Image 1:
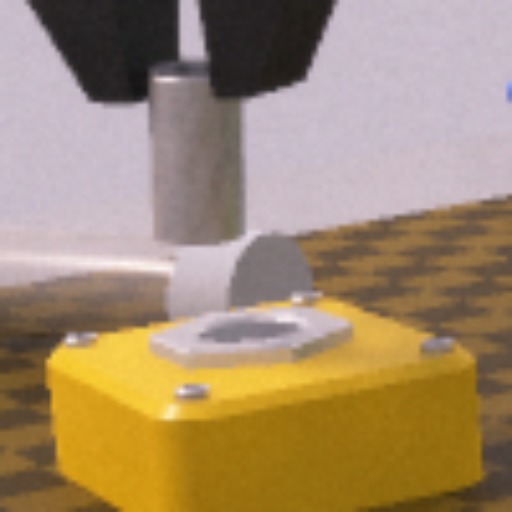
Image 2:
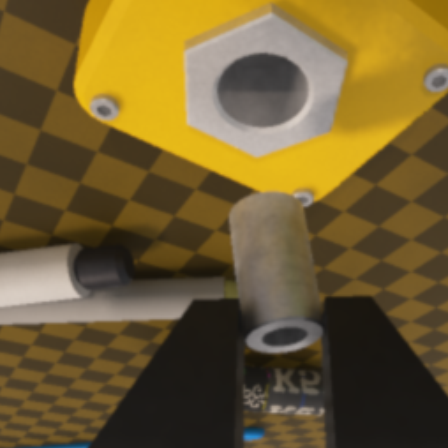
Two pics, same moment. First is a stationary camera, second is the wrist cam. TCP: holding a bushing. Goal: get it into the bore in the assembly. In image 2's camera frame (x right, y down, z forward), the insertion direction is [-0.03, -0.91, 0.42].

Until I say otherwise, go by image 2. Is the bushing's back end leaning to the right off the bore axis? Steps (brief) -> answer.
Leading end at (266, 215)
20 mm back along its center line: (282, 325)
If it were straight, that would be at (269, 324)
The difference has a component of 13.0 px to the right
At about 6.65 px/mm, that's 13.0 / 6.65 = 2.0 mm
Its back end leans asin(2.0 / 20) = 6° that way, so its leading end points to the left
=> yes

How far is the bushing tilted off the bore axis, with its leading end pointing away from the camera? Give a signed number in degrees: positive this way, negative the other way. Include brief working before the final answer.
Leading end at (266, 215)
20 mm back along its center line: (282, 325)
If it were straight, that would be at (269, 324)
The difference has a component of 2.2 px further from the camera
At about 3.03 px/mm, that's 2.2 / 3.03 = 0.7 mm
Its back end leans asin(0.7 / 20) = 2° that way, so its leading end points nearer to the camera
=> -2

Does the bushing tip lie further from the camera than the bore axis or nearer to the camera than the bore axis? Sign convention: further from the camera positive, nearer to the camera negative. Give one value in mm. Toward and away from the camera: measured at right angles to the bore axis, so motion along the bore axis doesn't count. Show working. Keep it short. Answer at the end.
Image 2: leading end at (266, 215), bore at (263, 96)
Image 1: leading end at (199, 233), bore at (249, 328)
Let g be the gap along the axis, d the offset away from image 2's camera, and s the offset to the right in image 2
s ≈ -0.1 mm
In image 2 it looks 17.9 mm out along the axis: 0.68 g + 0.74 d = 17.9
In image 1 it looks 13.0 mm out along the axis: 0.98 g - 0.18 d - 0.11 s = 13.0
Solving: g = 15.1 mm, d = 10.3 mm
=> 10.3
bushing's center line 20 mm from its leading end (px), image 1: (195, 83)
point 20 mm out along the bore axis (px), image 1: (236, 183)
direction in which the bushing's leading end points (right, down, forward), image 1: [0.04, 0.93, 0.37]
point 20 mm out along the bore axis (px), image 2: (266, 197)
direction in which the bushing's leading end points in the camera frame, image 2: [-0.13, -0.92, 0.38]
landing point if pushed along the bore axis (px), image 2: (264, 143)
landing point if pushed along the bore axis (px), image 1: (210, 346)
